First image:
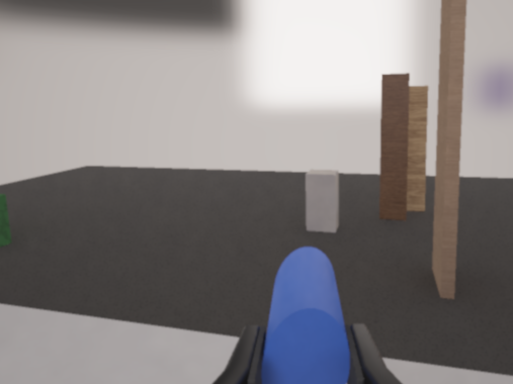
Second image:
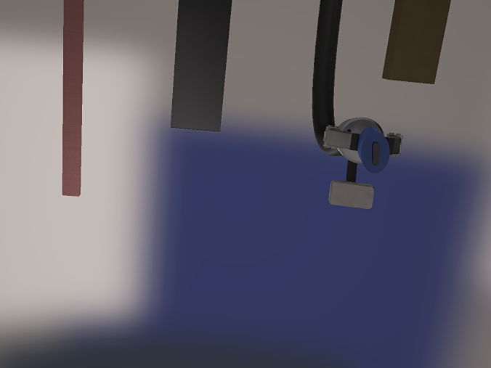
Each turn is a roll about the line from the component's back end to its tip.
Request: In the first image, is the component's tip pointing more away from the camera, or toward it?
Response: away

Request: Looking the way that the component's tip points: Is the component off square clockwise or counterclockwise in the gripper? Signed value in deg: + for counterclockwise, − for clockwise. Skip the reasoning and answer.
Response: -9

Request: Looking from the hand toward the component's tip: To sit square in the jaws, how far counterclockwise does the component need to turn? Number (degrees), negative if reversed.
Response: 9
